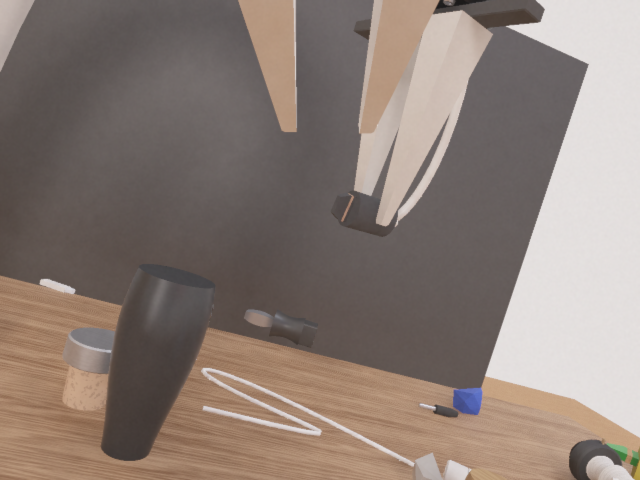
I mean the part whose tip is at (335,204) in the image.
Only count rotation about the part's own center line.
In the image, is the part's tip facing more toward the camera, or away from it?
toward

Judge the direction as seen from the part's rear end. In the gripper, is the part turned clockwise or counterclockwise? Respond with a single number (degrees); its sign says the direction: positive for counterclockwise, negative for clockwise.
10

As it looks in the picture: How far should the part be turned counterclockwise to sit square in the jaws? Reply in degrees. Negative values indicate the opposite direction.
10

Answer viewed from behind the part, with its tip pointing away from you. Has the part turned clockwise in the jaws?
no

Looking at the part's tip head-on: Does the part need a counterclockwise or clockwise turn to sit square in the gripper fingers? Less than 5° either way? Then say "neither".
counterclockwise
